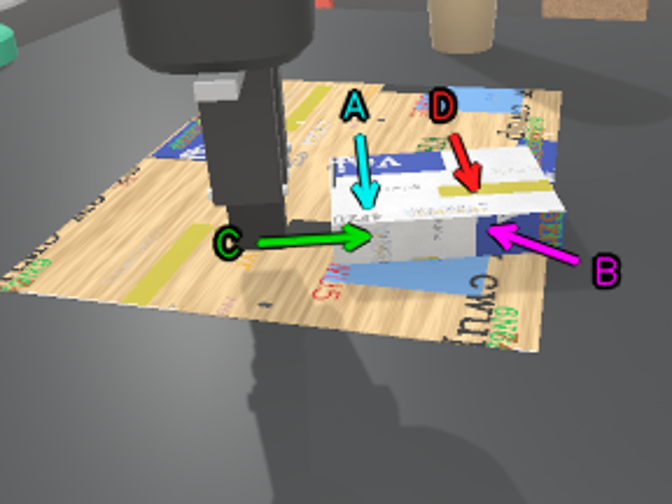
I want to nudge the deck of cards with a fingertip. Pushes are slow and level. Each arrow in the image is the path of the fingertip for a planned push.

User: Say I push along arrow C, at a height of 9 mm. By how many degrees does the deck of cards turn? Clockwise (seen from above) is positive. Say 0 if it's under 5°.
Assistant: -10
